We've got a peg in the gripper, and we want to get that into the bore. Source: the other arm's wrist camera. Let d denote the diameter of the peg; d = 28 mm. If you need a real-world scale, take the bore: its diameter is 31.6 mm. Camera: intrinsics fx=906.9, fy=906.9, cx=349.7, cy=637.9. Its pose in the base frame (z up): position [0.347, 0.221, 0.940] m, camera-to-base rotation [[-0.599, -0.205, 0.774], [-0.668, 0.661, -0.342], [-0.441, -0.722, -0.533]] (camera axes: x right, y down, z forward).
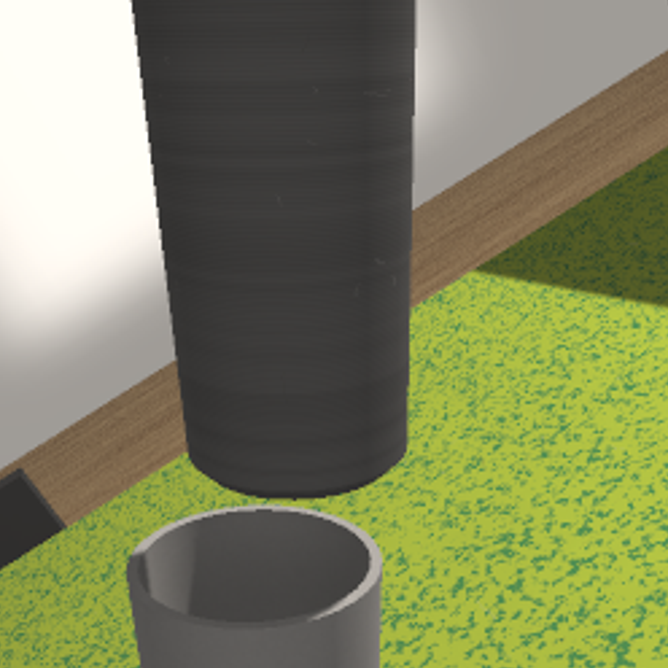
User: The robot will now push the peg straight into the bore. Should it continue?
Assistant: Not yet. Move the peg 6.4 mm left. Then guide it straight in.
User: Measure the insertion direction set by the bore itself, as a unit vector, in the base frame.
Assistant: [0.26, 0.36, -0.90]
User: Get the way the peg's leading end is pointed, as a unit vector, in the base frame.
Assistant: [0.26, 0.34, -0.90]
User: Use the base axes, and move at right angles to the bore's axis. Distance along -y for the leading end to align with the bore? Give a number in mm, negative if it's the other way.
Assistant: -5.1
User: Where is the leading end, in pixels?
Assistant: (299, 459)
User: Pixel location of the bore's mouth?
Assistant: (255, 559)
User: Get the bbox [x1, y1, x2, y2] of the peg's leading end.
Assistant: [205, 425, 391, 500]
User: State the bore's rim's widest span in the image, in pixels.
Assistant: 232
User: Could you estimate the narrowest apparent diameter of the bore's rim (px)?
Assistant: 112
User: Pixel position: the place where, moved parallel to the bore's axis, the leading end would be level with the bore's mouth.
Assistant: (301, 555)
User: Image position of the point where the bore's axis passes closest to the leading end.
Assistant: (249, 463)
